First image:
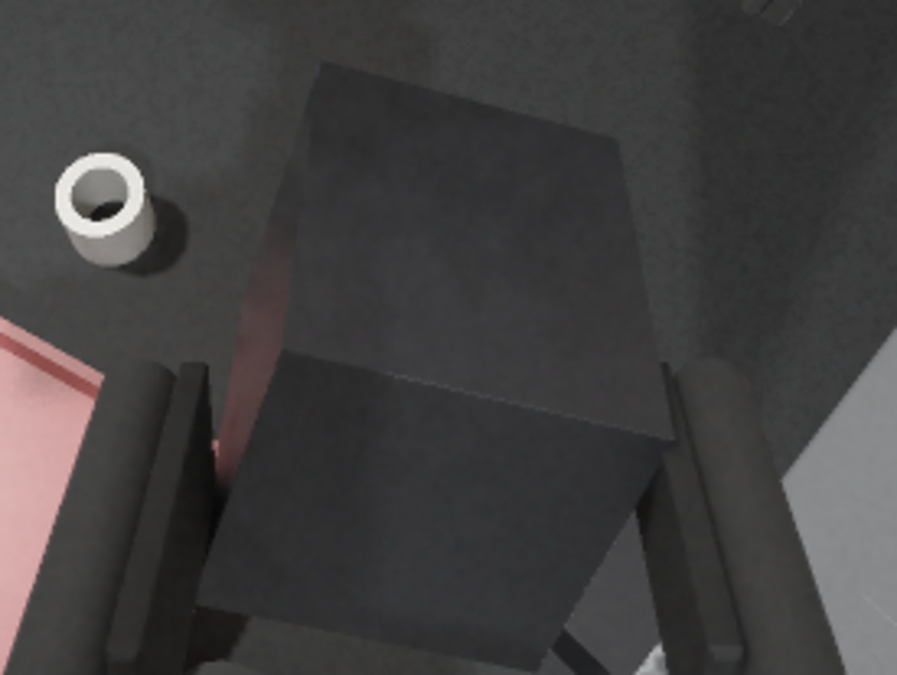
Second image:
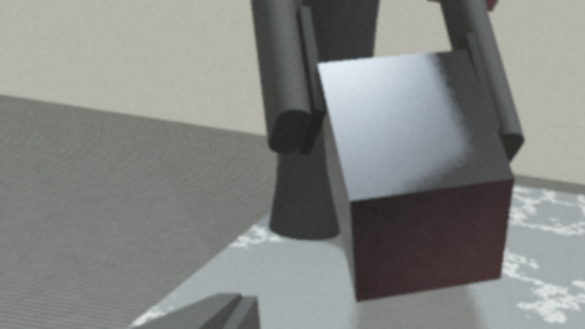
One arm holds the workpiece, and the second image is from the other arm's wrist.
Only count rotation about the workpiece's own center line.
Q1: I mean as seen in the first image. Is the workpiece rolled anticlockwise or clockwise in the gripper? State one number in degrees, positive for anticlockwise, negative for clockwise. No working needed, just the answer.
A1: -17
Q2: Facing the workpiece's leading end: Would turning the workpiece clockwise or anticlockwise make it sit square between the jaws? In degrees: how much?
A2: 17° clockwise
